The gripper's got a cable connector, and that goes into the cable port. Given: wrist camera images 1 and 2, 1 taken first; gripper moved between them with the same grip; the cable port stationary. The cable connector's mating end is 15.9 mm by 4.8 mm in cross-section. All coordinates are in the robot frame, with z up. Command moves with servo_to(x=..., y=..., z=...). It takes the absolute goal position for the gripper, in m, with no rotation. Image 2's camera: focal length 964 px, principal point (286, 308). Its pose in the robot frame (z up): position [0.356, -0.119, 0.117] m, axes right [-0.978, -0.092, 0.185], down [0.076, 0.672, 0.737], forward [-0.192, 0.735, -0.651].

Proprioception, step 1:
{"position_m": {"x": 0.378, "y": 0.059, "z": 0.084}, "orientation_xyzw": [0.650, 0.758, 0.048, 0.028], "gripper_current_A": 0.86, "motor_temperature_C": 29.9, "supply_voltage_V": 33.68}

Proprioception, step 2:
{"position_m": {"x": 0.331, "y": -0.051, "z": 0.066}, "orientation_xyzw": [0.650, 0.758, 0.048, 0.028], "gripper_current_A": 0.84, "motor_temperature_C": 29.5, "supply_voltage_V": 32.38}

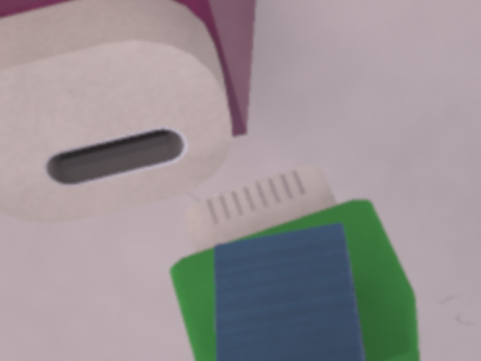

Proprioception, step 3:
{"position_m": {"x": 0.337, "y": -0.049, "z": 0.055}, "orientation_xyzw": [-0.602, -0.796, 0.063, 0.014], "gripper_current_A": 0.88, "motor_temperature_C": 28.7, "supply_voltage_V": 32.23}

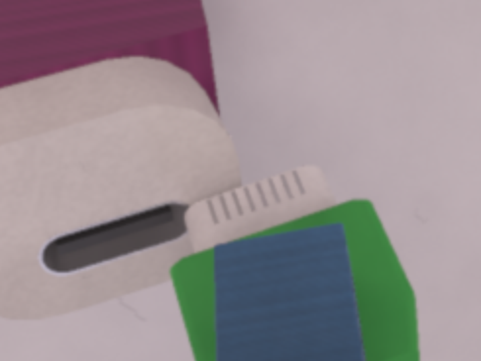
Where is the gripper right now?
{"x": 0.337, "y": -0.049, "z": 0.055}
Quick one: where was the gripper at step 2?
{"x": 0.331, "y": -0.051, "z": 0.066}
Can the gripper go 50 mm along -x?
servo_to(x=0.287, y=-0.049, z=0.055)
